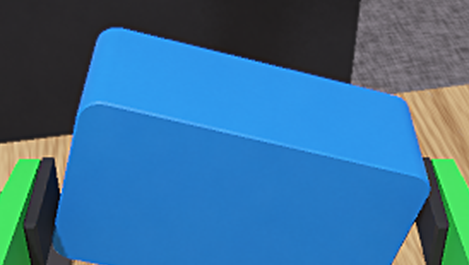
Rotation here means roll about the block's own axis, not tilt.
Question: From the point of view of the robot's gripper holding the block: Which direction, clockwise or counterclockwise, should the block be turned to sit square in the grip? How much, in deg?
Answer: Counterclockwise, 16°
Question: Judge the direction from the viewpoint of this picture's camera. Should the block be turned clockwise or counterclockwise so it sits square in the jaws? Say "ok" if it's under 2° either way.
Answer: Counterclockwise
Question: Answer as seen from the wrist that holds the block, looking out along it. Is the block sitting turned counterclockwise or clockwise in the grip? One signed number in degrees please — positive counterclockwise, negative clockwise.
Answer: -16
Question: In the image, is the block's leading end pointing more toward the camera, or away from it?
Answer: Away
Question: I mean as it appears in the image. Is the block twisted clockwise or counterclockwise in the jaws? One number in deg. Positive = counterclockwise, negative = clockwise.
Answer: -16
